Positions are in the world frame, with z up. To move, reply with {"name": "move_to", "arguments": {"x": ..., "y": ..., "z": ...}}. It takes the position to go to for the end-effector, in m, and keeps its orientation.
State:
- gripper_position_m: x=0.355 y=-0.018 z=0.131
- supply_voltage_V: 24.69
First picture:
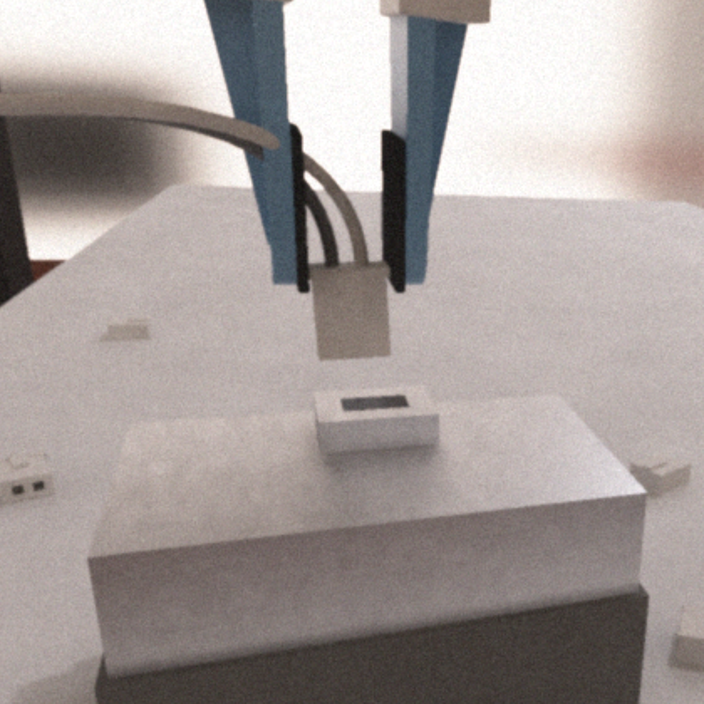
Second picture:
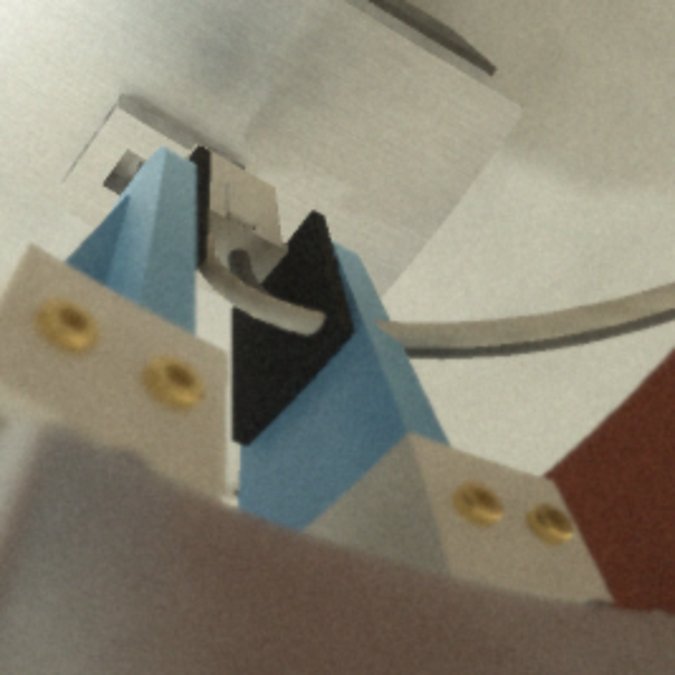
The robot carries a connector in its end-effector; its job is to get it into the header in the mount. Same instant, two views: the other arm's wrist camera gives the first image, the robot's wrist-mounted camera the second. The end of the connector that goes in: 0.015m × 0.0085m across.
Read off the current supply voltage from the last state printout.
24.69 V
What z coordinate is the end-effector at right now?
0.131
